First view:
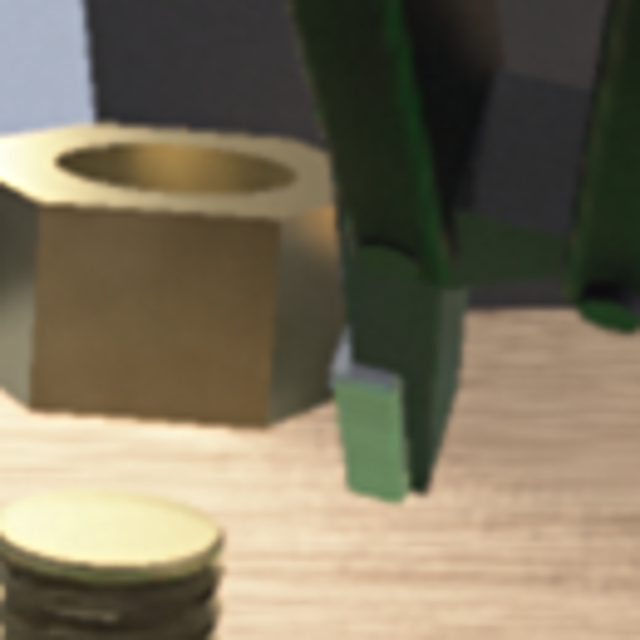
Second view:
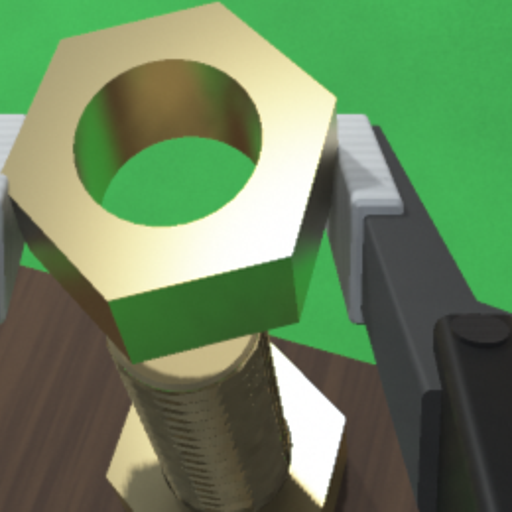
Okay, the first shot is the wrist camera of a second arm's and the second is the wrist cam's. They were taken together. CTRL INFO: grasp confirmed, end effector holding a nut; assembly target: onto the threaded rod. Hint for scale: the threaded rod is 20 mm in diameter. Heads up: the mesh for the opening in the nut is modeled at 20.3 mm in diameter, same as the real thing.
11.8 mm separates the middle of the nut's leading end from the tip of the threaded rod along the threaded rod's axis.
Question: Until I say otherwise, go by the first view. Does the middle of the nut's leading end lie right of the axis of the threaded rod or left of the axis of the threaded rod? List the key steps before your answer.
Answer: Leading end at [162, 368], threaded rod at [108, 525]
Gap along the axis ≈ 11.8 mm
Pushed straight on, it lands at [154, 504]
Its miss has a component of 44.5 px right
Scale that way ≈ 12.1 px/mm
Offset = 44.5 / 12.1 = 3.7 mm
Answer: right
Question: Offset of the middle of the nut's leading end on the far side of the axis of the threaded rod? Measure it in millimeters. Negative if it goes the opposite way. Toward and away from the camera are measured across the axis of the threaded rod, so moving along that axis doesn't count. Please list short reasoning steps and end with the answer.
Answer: The first view: leading end at [162, 368], threaded rod at [108, 525]
The second view: leading end at [185, 213], threaded rod at [181, 309]
Let g be the gap along the axis, d the offset away from the first view's camera, and s the offset to the right in the first view
s ≈ 3.7 mm
In the first view it looks 13.0 mm out along the axis: 0.95 g + 0.33 d = 13.0
In the second view it looks 9.9 mm out along the axis: 0.41 g + 0.91 d - 0.02 s = 9.9
Solving: g = 11.7 mm, d = 5.7 mm
Answer: +5.7
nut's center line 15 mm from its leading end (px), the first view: [174, 191]
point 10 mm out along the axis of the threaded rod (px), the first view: [115, 406]
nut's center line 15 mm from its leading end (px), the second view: [169, 148]
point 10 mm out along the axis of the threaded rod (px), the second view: [170, 273]
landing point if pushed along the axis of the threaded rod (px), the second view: [198, 258]
